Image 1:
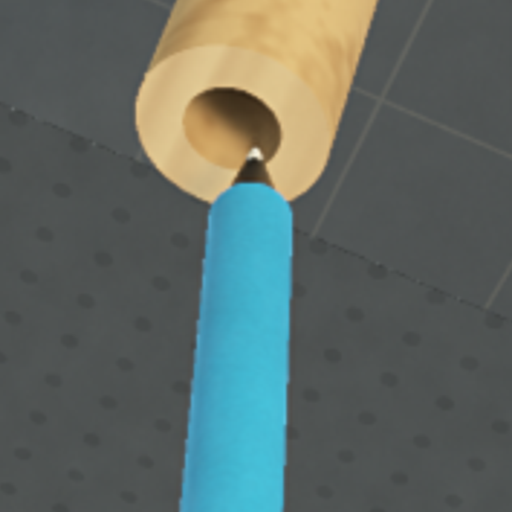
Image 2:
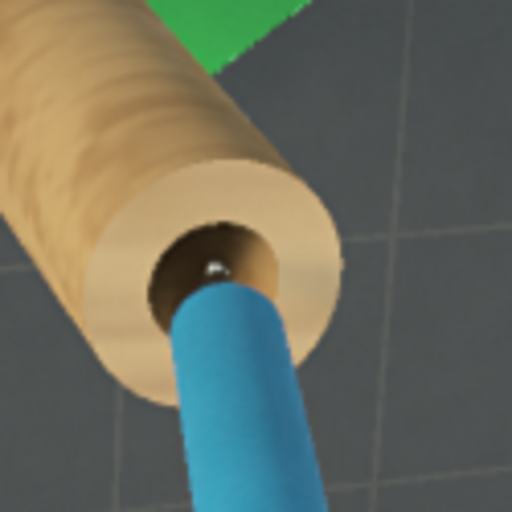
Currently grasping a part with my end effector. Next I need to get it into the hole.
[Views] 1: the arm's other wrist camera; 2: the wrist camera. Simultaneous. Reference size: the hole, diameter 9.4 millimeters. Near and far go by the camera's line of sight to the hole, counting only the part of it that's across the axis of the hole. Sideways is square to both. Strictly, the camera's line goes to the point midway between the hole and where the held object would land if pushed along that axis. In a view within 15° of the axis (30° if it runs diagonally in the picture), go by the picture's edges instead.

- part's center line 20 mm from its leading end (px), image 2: (234, 372)
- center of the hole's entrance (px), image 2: (214, 285)

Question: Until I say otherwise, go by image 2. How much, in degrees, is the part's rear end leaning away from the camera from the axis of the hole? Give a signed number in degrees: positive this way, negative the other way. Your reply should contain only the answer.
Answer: -14

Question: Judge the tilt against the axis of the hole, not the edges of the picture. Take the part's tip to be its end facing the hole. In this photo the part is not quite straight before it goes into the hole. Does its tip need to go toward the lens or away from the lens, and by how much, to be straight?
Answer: Toward the lens, 14°
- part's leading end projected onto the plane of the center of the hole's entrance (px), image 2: (201, 251)
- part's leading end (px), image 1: (255, 151)

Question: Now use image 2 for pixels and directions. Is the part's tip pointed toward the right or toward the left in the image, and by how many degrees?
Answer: Toward the right, 9°

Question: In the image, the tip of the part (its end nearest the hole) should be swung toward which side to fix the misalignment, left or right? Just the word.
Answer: left
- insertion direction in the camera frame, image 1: [0.20, -0.71, 0.68]
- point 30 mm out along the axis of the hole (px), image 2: (369, 487)
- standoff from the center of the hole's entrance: 2.9 mm
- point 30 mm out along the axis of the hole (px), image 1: (153, 344)
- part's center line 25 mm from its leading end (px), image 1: (246, 284)
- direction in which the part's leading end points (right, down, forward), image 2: [-0.13, -0.40, 0.91]
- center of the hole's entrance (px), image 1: (232, 129)

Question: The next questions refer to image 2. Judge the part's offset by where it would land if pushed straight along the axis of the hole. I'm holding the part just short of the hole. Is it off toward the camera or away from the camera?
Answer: It's off toward the camera.
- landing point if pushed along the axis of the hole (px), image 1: (261, 132)
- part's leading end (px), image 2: (214, 268)

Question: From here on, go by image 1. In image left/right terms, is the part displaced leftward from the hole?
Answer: No
